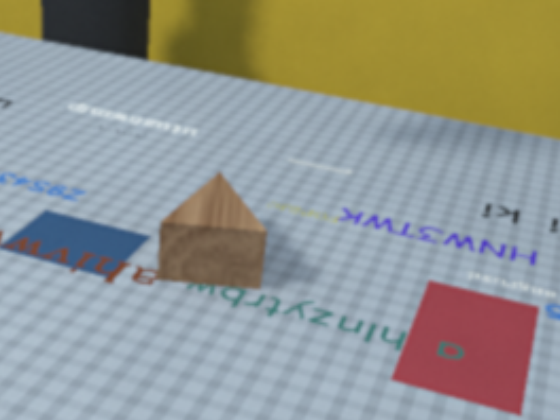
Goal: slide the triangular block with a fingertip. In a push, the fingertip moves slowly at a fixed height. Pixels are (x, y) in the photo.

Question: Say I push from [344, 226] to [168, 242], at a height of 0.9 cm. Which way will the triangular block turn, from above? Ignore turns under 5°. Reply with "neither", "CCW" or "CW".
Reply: CCW
